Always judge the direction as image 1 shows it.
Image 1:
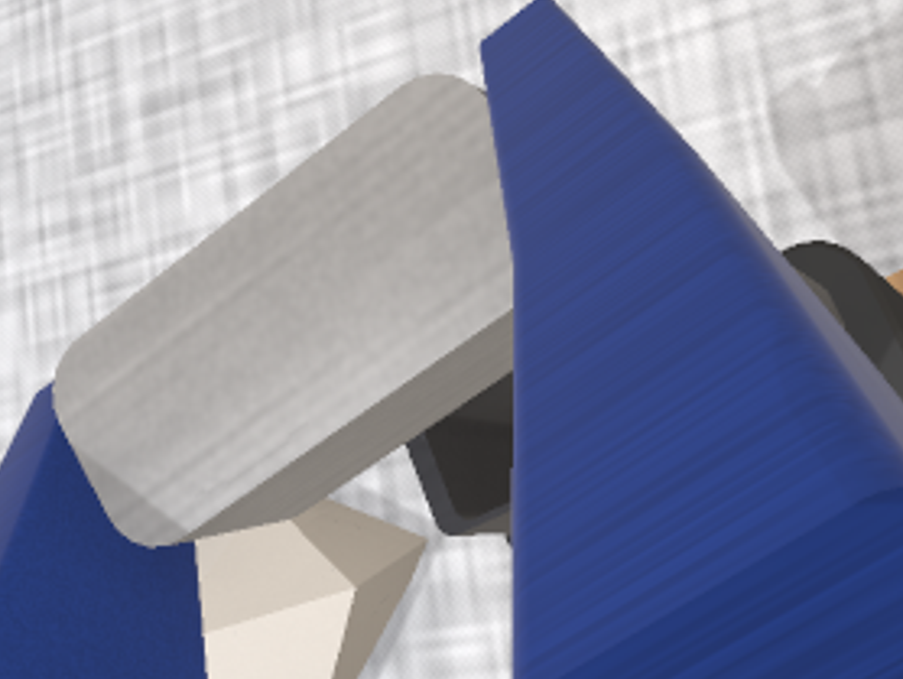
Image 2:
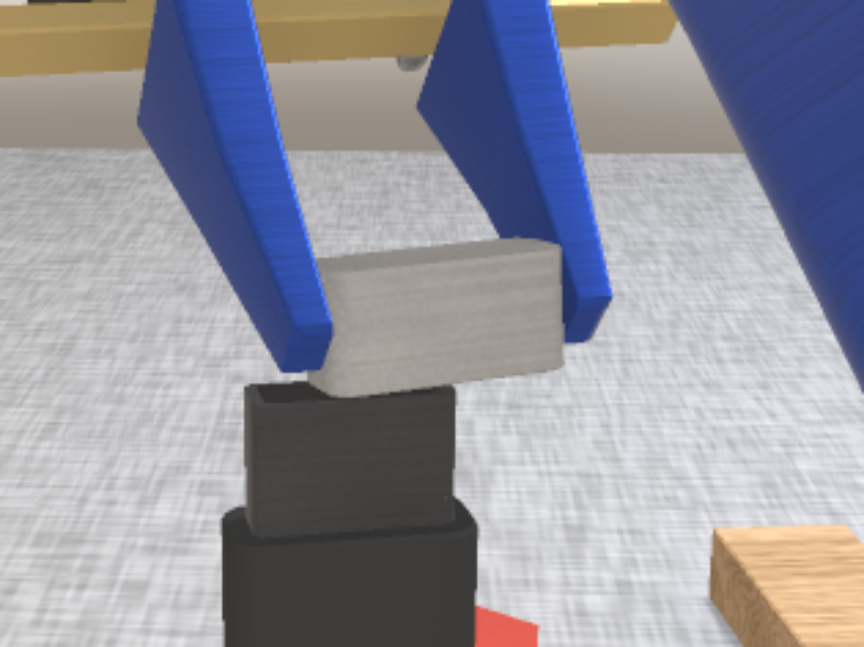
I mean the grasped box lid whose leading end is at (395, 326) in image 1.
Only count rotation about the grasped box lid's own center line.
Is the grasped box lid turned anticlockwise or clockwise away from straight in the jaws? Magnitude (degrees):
0°
